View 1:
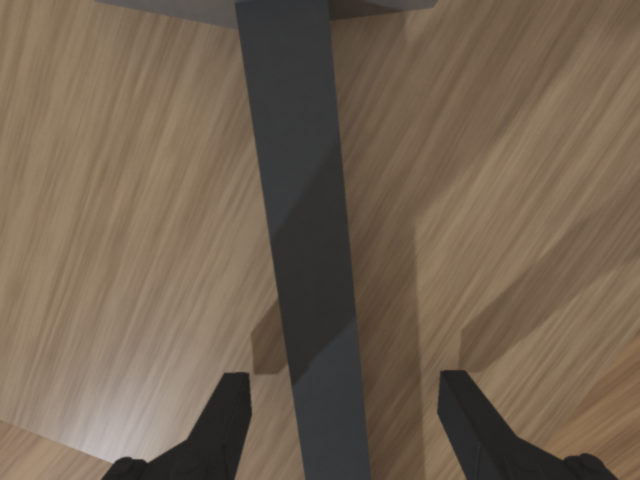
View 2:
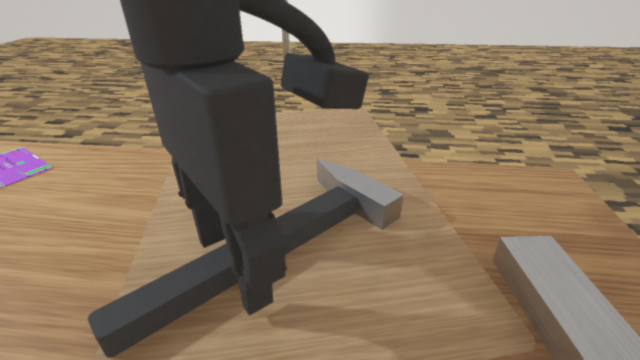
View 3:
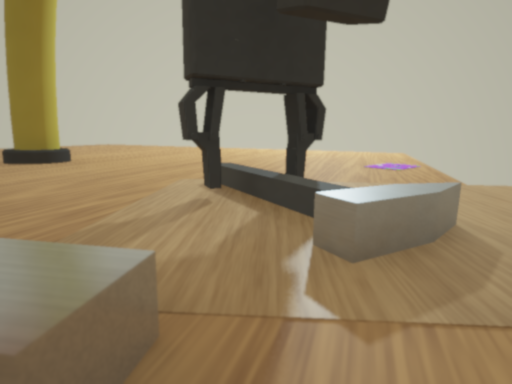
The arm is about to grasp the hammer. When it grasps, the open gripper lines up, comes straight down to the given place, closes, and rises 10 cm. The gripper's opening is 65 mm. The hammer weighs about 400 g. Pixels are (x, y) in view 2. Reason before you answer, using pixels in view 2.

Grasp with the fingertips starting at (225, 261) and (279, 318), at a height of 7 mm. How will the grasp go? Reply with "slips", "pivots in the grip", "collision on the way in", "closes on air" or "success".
Way in: a finger hits the hammer at (233, 244).
Answer: collision on the way in
